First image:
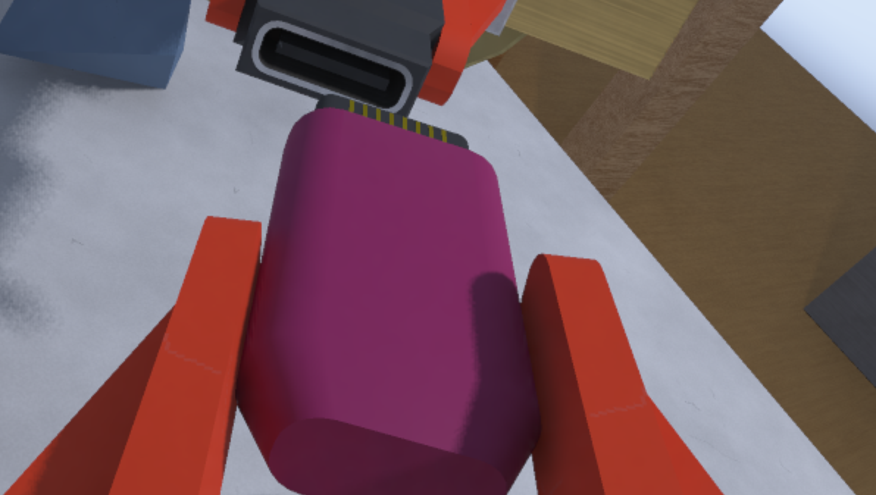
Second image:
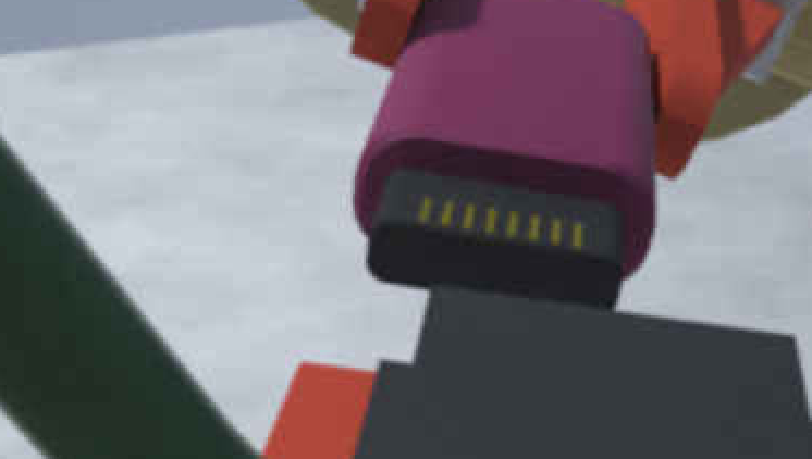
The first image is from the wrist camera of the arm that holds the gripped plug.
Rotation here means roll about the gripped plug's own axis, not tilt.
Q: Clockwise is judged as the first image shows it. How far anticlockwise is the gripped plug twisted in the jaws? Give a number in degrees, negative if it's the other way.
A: -12
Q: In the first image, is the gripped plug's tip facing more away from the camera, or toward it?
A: Away
